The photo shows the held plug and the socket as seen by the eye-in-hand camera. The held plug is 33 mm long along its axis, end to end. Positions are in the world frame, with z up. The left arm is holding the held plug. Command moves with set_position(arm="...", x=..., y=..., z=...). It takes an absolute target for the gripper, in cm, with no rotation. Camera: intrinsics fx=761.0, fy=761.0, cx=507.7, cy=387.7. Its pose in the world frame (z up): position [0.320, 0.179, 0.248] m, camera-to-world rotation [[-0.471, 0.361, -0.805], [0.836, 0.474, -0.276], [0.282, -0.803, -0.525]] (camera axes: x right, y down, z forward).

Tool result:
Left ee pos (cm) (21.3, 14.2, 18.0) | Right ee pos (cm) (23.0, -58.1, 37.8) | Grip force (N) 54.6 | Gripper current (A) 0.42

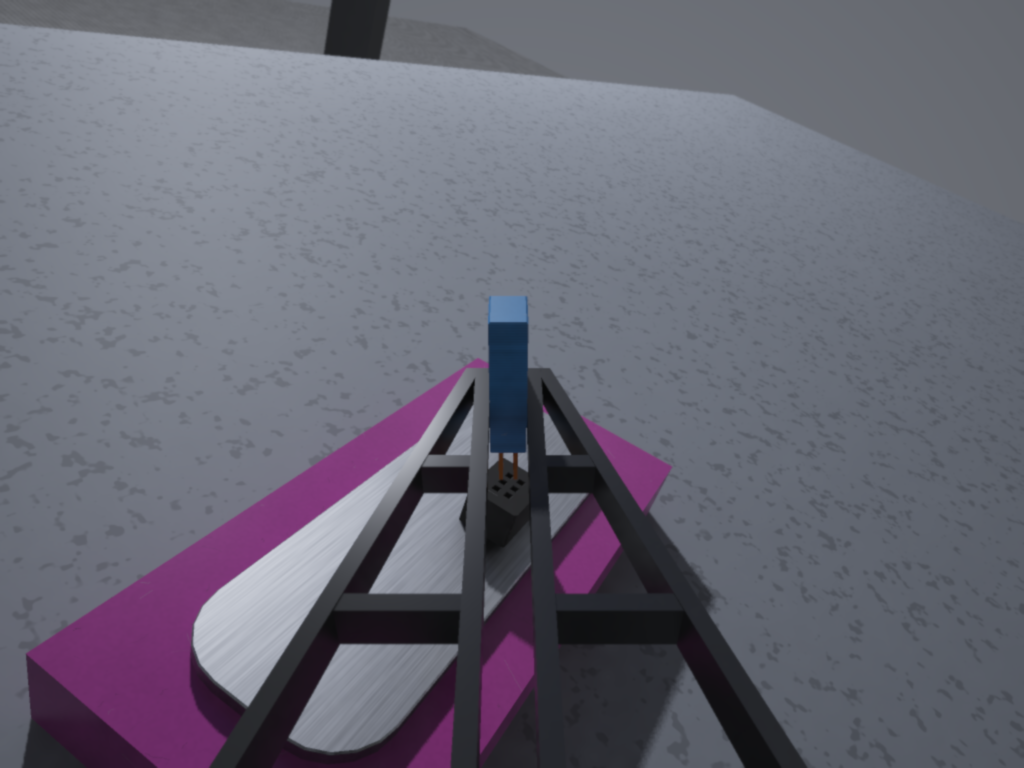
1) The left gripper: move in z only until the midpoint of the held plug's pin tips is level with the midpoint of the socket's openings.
set_position(arm="left", x=21.3, y=14.2, z=17.4)

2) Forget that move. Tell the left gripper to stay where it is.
set_position(arm="left", x=21.3, y=14.2, z=18.0)
